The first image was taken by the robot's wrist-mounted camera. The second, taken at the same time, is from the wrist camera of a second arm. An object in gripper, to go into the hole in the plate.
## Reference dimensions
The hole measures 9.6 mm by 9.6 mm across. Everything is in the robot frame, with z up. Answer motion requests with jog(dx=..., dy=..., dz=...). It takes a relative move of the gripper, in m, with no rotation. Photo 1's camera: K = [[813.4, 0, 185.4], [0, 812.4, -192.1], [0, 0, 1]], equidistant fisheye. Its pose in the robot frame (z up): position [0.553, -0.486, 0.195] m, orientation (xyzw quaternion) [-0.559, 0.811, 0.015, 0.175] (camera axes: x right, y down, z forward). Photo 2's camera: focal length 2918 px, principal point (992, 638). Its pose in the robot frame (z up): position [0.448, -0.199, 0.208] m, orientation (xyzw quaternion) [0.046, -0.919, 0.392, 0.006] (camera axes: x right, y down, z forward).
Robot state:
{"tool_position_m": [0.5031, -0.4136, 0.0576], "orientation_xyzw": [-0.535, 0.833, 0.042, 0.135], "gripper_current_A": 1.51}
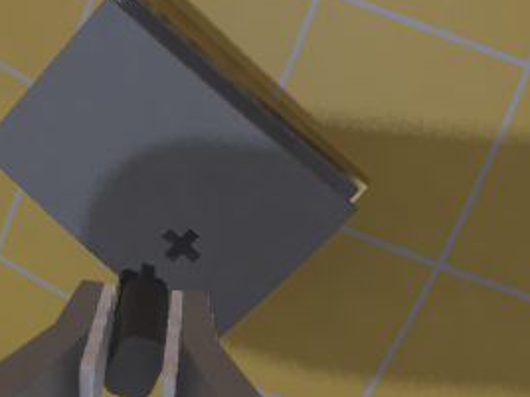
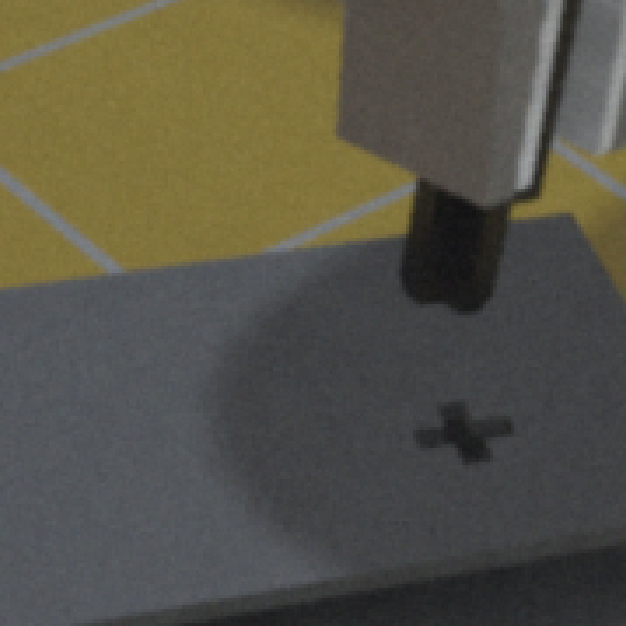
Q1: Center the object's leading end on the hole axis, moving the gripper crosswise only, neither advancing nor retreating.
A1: jog(dx=-0.0014, dy=-0.0037, dz=-0.0003)

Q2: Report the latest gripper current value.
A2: 1.51 A
